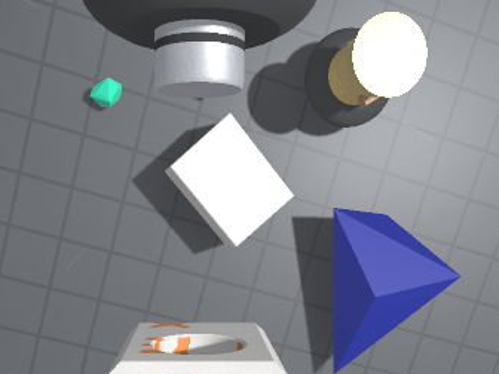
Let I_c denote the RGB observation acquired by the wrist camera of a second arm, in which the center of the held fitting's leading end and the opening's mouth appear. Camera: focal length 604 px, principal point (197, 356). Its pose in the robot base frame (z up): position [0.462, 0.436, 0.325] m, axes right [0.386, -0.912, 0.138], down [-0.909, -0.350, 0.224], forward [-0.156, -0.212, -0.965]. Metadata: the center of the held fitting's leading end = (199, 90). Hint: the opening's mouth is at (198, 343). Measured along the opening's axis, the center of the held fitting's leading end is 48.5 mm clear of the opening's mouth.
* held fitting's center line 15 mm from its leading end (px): (199, 6)
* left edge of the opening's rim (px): (152, 343)
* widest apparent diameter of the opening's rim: 92 px
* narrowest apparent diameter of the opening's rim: 20 px
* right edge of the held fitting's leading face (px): (241, 90)
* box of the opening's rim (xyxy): [152, 334, 244, 354]
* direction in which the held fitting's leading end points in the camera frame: [0.00, 0.97, 0.24]
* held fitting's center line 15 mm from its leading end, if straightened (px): (199, 6)
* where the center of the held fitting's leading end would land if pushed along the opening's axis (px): (199, 331)

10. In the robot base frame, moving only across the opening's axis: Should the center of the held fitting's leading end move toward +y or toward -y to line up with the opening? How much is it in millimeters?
+y, 2 mm

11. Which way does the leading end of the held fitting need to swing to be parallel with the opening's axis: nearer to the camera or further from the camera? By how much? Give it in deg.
0°

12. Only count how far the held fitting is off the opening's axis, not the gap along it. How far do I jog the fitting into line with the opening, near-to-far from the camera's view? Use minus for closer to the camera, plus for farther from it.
-13 mm

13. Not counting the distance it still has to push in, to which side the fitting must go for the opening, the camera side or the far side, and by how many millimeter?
To the camera side, 13 mm.

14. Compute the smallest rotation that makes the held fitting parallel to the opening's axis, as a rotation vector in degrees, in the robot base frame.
[0, 0, 0]

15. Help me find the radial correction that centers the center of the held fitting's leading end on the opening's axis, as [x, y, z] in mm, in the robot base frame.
[-0.9, 1.7, 12.4]
